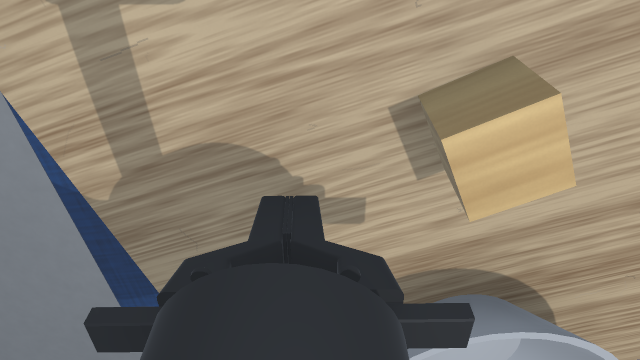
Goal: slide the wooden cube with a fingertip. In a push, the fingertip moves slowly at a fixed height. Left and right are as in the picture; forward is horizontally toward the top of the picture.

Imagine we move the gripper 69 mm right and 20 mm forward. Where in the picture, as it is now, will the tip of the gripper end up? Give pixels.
[494, 164]

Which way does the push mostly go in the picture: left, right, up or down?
right

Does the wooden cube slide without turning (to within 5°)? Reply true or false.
false

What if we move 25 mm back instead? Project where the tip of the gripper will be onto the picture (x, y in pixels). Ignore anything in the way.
[293, 263]

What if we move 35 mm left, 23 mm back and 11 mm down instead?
[208, 241]
